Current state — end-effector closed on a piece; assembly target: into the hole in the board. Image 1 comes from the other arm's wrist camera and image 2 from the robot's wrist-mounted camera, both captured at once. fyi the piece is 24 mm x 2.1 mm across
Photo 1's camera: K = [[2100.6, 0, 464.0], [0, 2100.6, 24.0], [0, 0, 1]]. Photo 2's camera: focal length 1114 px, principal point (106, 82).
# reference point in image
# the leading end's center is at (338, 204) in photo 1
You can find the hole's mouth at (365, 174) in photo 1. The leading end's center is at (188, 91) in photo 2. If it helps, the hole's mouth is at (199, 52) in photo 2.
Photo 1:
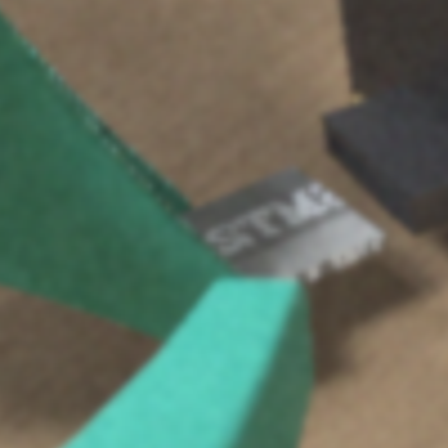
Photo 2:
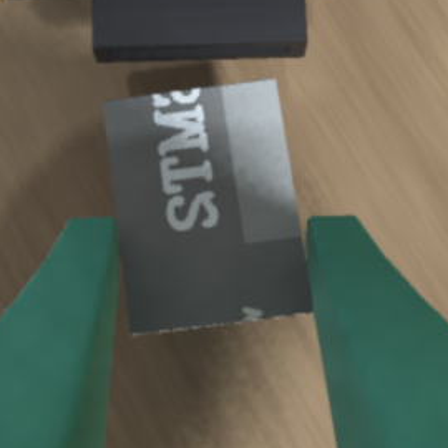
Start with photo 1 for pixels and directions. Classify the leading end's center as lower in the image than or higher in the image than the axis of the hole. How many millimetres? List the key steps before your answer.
Leading end at (338, 204), hole at (365, 174)
Gap along the axis ≈ 4.2 mm
Pushed straight in, it lands at (364, 194)
Its miss has a component of 18.4 px toward the bottom of the picture
Scale that way ≈ 6.97 px/mm
Offset = 18.4 / 6.97 = 2.6 mm
Answer: 2.6 mm lower

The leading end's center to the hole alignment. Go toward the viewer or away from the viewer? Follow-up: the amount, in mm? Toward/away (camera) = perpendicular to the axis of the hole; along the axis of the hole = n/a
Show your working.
Photo 1: leading end at (338, 204), hole at (365, 174)
Photo 2: leading end at (188, 91), hole at (199, 52)
Let g be the gap along the axis, d the offset away from photo 1's camera, and s the offset downward in photo 1
s ≈ 2.6 mm
In photo 1 it looks 5.2 mm out along the axis: 0.95 g + 0.33 d = 5.2
In photo 2 it looks -1.6 mm across the axis (right is positive): -0.83 d + 0.56 s = -1.6
Solving: g = 4.2 mm, d = 3.7 mm
Answer: 3.7 mm toward

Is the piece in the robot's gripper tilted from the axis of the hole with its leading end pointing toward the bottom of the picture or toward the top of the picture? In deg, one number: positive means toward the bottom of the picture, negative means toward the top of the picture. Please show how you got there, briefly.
Leading end at (338, 204)
10 mm back along its center line: (278, 230)
If it were straight, that would be at (274, 226)
The difference has a component of 4.9 px toward the bottom of the picture
At about 7.08 px/mm, that's 4.9 / 7.08 = 0.7 mm
Its back end leans asin(0.7 / 10) = 4° that way, so its leading end points toward the top of the picture
Answer: -4

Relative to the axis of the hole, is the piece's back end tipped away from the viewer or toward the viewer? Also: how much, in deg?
6 deg toward
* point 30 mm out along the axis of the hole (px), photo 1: (171, 244)
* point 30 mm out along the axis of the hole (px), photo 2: (203, 273)
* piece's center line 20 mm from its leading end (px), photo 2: (208, 233)
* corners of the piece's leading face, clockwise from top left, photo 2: (102, 100), (275, 77), (274, 82), (103, 104)
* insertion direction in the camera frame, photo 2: [0.01, -0.95, 0.30]
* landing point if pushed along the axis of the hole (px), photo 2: (188, 62)

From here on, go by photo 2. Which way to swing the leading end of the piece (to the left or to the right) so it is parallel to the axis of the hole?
right
